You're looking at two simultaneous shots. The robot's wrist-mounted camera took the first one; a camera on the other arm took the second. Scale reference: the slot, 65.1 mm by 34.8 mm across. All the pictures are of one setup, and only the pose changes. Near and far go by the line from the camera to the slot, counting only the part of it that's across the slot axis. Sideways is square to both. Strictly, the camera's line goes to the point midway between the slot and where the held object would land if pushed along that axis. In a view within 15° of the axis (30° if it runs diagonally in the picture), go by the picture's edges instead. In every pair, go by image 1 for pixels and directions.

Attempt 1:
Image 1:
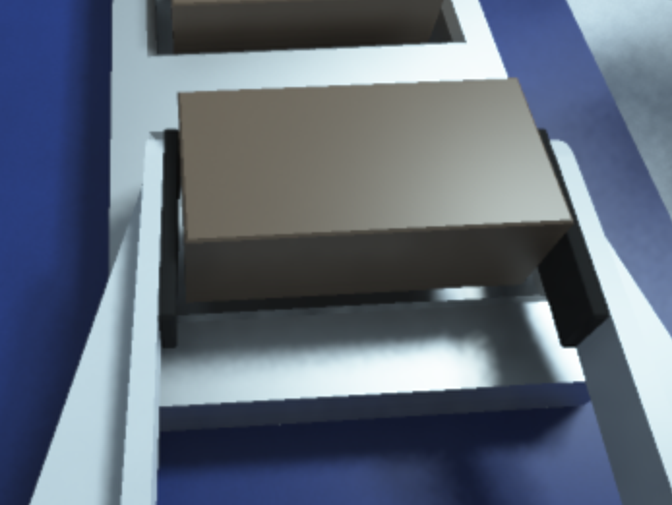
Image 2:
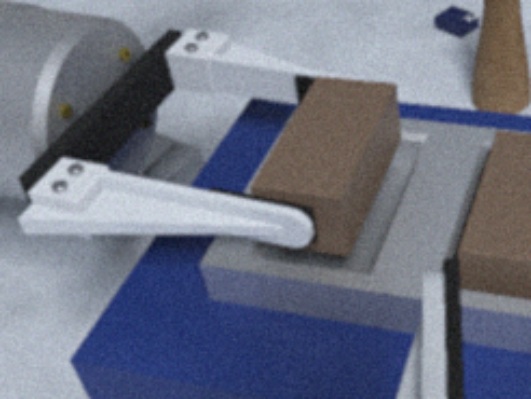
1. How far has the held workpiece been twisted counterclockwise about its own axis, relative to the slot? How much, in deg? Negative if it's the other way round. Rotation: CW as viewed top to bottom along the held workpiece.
0

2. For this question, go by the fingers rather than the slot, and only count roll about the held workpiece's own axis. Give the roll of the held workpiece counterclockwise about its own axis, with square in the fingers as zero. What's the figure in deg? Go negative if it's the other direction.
3

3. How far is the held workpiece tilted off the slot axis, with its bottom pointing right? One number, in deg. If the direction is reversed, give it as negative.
0

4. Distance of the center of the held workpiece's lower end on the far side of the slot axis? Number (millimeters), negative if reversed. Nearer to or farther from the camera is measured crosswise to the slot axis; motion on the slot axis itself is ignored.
-2.4

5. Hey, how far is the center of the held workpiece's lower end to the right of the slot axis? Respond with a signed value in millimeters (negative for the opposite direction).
1.1
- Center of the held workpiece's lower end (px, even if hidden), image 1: [341, 222]
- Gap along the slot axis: 0.3 mm

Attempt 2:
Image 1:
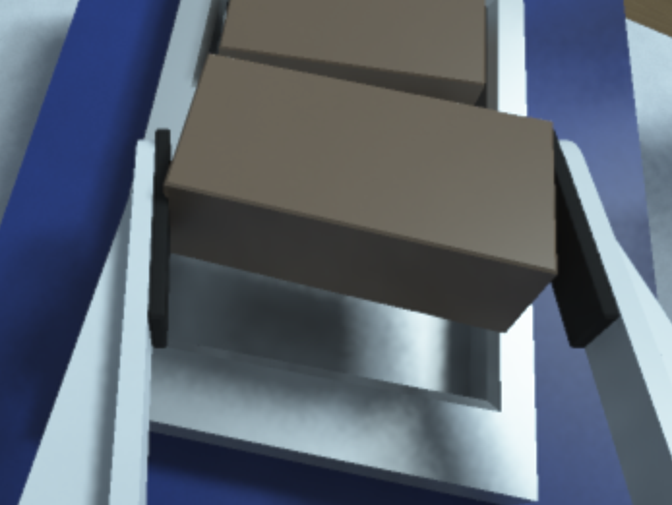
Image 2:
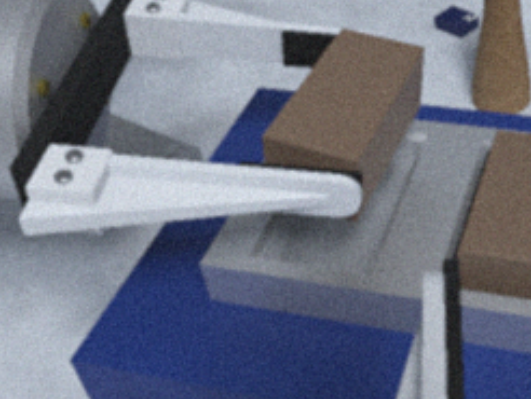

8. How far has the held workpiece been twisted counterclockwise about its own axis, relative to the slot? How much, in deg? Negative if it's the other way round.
-3

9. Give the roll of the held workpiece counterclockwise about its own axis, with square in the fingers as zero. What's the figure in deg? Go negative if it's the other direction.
-15

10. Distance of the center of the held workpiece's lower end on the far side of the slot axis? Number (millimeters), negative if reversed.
4.2

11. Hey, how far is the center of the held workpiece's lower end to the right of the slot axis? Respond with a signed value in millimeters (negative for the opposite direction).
0.6
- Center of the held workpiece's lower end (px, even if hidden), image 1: [342, 223]
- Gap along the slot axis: 18.4 mm
